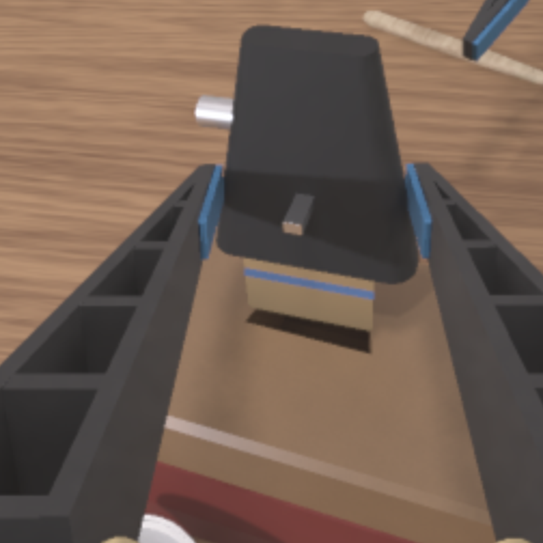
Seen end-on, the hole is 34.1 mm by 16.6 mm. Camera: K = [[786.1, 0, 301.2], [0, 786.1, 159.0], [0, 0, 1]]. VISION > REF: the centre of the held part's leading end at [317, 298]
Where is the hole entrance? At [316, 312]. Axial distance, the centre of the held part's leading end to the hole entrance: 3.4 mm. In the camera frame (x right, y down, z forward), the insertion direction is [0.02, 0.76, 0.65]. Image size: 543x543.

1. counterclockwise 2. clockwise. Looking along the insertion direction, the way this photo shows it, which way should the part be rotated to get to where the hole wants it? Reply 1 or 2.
2
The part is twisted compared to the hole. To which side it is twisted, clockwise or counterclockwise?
Counterclockwise
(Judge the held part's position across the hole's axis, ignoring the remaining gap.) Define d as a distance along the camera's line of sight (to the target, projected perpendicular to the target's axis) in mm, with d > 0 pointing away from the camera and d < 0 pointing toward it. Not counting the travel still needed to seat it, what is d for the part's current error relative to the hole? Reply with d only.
2.1
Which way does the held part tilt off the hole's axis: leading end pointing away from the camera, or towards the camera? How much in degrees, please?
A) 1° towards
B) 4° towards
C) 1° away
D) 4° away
B
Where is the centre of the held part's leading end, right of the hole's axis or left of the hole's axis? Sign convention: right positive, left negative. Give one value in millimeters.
0.3
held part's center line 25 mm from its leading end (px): [315, 226]
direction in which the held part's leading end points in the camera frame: [0.03, 0.80, 0.59]
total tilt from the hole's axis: 4°
